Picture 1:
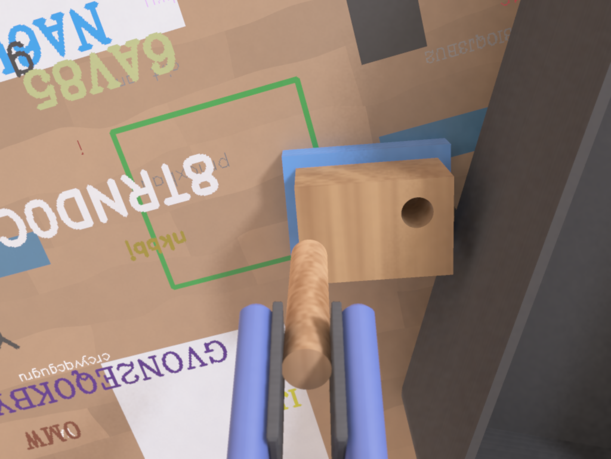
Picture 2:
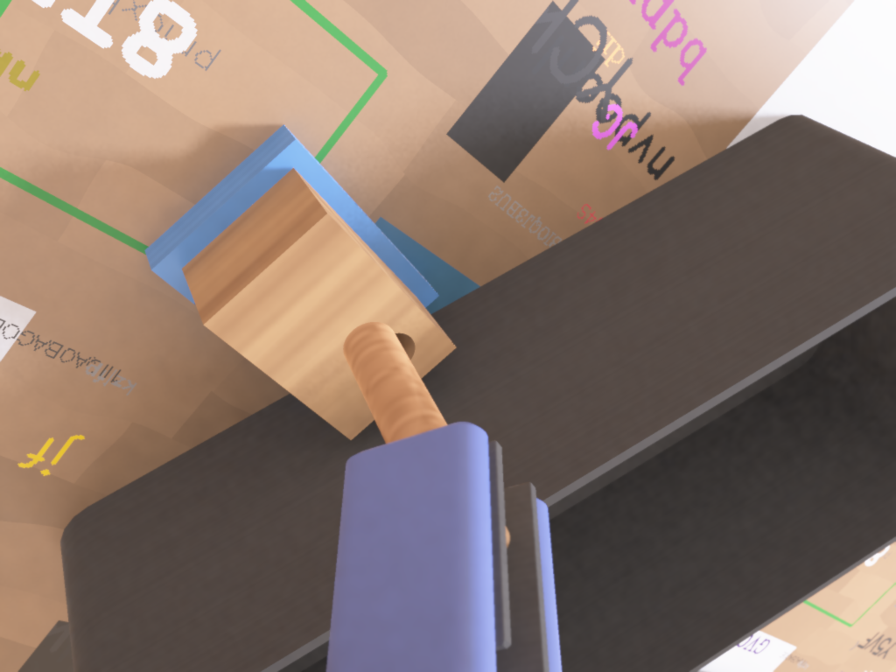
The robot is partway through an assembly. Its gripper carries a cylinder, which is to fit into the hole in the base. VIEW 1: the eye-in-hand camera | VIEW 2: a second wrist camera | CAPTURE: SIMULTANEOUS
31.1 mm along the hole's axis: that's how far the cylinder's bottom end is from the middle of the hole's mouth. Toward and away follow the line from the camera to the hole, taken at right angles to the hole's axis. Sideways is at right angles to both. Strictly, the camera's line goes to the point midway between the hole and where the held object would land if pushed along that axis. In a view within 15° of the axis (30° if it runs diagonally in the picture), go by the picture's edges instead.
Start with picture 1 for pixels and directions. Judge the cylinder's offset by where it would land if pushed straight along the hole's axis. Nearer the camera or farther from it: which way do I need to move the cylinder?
Farther from it.
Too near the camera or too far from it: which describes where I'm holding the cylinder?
Too near the camera.
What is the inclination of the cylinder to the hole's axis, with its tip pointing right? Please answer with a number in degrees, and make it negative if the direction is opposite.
2
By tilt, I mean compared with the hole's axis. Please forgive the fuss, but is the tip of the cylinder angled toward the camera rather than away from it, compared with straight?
Yes
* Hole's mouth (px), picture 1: [417, 212]
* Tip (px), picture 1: [309, 255]
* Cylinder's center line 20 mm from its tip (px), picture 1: [308, 301]
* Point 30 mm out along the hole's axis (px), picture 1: [440, 255]
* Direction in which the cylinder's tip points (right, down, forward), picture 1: [0.02, -0.40, 0.92]
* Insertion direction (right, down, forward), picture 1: [0.00, -0.35, 0.94]
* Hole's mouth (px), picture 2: [394, 352]
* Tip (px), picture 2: [369, 345]
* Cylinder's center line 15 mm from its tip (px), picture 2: [401, 405]
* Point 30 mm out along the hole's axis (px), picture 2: [456, 444]
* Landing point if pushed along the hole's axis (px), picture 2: [309, 252]
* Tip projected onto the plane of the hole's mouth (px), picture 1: [308, 211]
